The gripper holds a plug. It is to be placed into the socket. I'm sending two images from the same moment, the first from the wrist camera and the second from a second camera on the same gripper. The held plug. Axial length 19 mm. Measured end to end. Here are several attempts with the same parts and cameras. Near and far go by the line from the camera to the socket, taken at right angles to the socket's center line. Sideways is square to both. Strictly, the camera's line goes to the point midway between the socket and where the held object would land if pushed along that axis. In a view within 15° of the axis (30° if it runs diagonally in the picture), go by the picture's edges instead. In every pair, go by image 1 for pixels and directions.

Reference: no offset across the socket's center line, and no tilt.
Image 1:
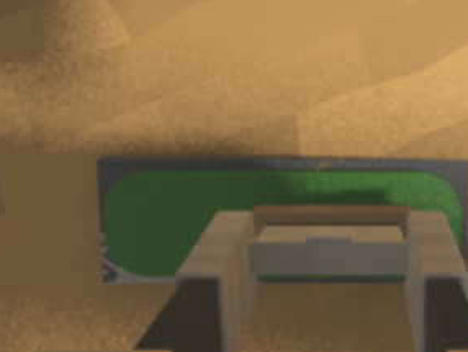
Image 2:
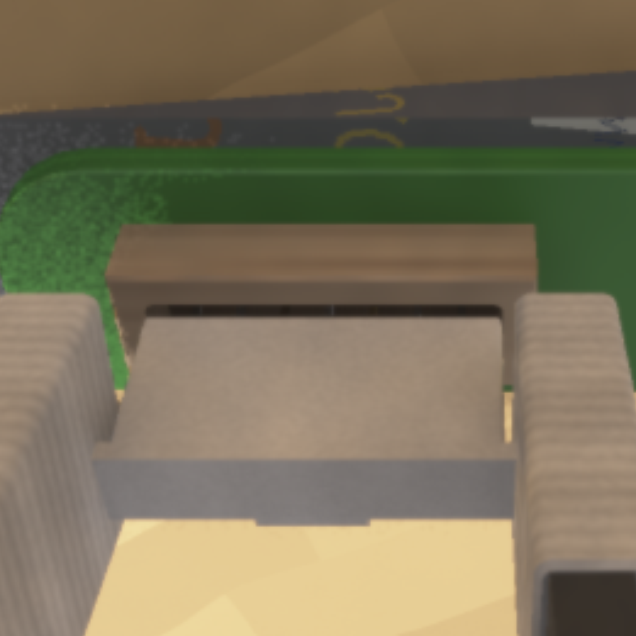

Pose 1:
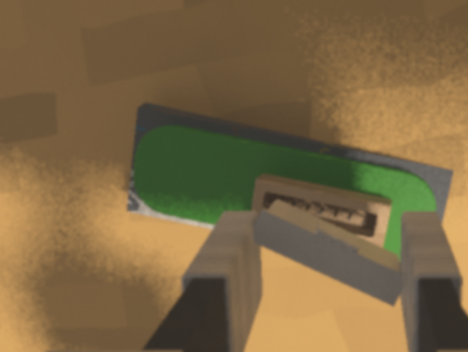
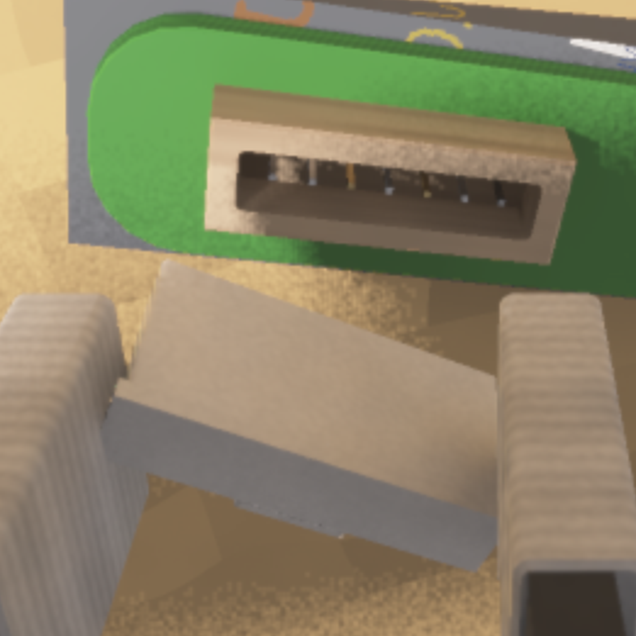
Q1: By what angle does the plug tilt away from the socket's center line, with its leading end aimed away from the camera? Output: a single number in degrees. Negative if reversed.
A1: 6.2
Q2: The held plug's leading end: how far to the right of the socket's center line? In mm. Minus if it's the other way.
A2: 6.3
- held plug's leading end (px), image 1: [332, 239]
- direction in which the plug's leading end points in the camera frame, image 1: [0.00, -0.13, 0.99]

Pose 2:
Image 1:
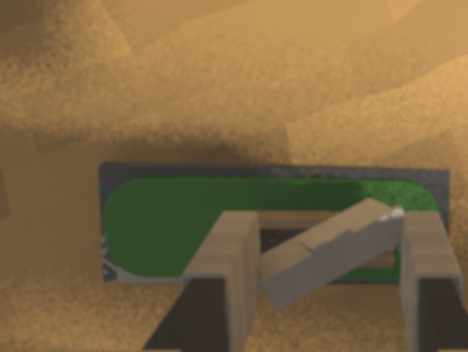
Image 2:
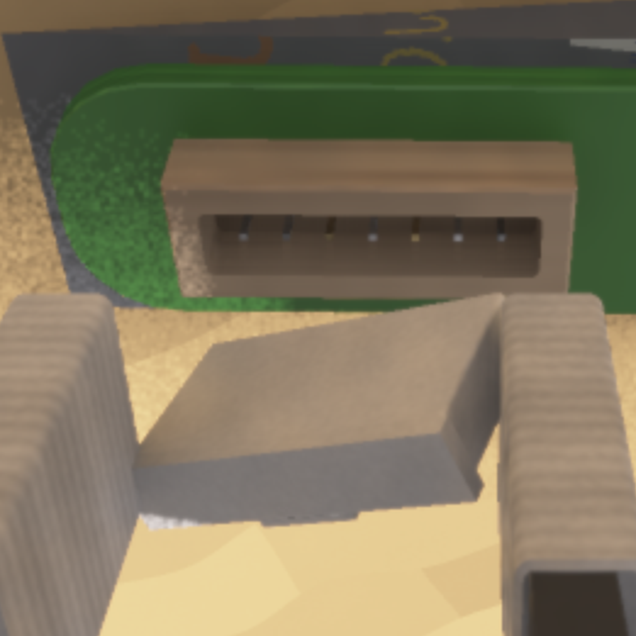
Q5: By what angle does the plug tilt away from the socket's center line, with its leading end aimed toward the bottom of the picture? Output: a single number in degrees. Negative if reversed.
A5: 0.1
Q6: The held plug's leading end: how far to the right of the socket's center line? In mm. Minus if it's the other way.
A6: 0.4
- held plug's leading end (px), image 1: [317, 239]
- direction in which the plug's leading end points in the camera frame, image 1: [-0.31, -0.12, 0.94]

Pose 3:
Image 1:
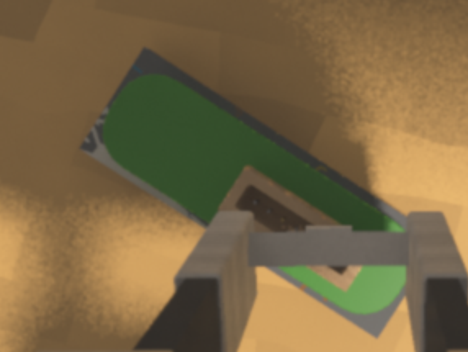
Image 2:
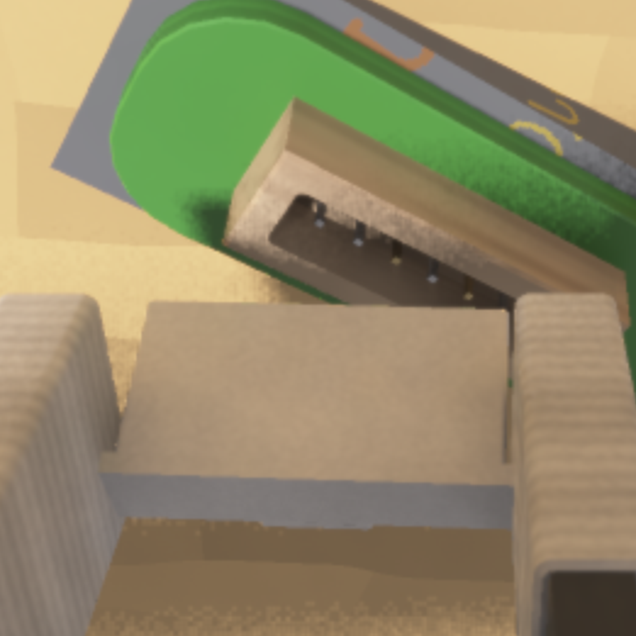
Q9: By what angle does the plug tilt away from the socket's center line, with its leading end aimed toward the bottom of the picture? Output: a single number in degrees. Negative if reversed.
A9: 6.8
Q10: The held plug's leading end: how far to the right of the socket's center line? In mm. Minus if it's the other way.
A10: 8.9
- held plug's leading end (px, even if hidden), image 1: [329, 247]
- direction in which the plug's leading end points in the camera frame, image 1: [-0.04, 0.09, 1.00]
